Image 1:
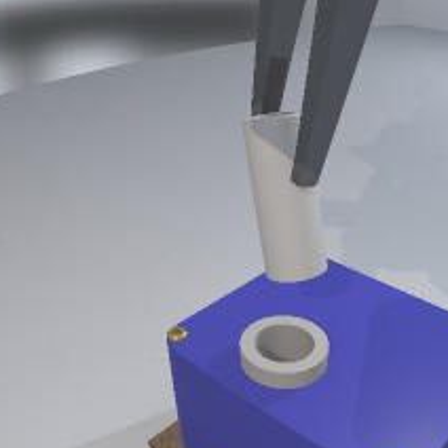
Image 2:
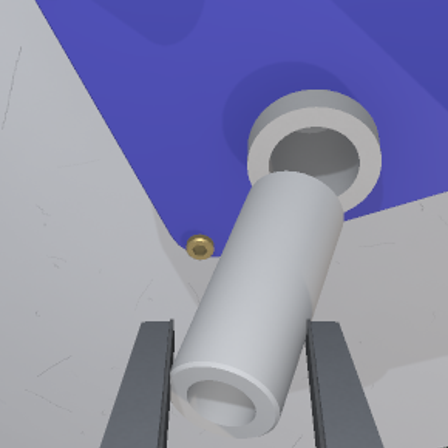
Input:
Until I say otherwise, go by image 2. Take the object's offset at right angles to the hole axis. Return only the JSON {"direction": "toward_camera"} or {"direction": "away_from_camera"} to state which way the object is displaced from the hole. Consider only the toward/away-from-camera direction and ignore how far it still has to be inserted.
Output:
{"direction": "toward_camera"}
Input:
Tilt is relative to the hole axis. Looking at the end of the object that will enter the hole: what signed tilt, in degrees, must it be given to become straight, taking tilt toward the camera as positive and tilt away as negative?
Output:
-3°
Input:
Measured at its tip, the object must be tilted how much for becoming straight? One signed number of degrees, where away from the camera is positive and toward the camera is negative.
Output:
+3°
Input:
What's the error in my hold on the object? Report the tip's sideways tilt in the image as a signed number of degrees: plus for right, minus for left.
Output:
15°
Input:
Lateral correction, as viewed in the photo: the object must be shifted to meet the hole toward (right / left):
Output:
Right
